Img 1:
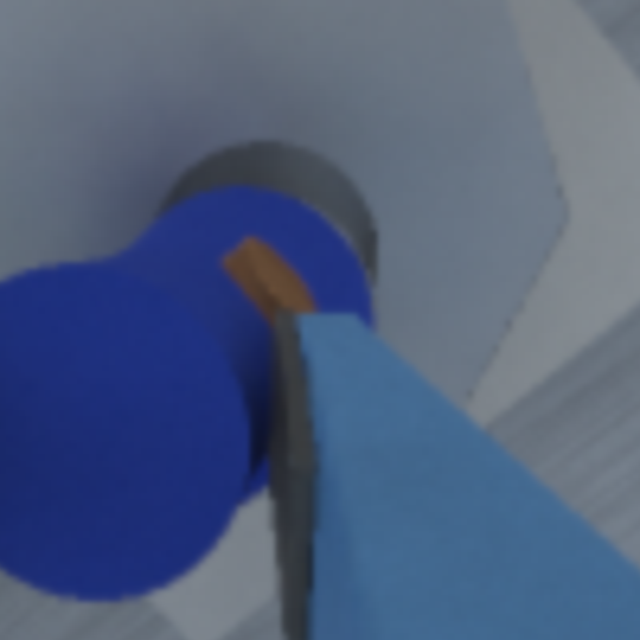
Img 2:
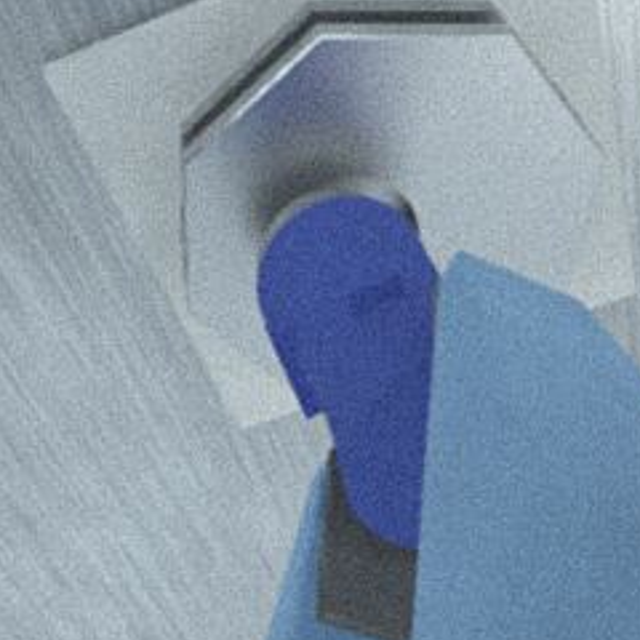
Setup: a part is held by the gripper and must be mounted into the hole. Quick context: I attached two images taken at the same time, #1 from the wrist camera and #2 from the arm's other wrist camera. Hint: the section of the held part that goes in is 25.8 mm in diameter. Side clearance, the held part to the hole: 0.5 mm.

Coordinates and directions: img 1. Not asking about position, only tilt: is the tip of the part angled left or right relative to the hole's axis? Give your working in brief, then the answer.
Tip at (264, 303)
50 mm back along its center line: (129, 401)
If it were straight, that would be at (262, 415)
The difference has a component of 133.3 px left
At about 11.31 px/mm, that's 133.3 / 11.31 = 11.8 mm
Its back end leans asin(11.8 / 50) = 14° that way, so its tip points right
So: right
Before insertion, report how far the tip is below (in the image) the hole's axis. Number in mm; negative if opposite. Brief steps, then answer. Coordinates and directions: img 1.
Tip at (264, 303), hole at (263, 256)
Gap along the axis ≈ 6.4 mm
Pushed straight in, it lands at (264, 292)
Its miss has a component of 36.2 px down in the image
Scale that way ≈ 8.45 px/mm
Offset = 36.2 / 8.45 = 4.3 mm
So: 4.3
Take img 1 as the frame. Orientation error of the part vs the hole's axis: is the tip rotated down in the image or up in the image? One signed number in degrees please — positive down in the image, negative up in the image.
1
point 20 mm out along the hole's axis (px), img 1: (263, 288)
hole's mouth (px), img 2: (345, 244)
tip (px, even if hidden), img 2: (328, 260)
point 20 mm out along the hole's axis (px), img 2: (364, 313)
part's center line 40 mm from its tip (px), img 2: (399, 367)
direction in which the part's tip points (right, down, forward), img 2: [-0.22, -0.53, 0.82]
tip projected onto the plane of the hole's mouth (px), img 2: (323, 239)
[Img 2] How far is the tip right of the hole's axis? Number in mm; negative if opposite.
-3.5
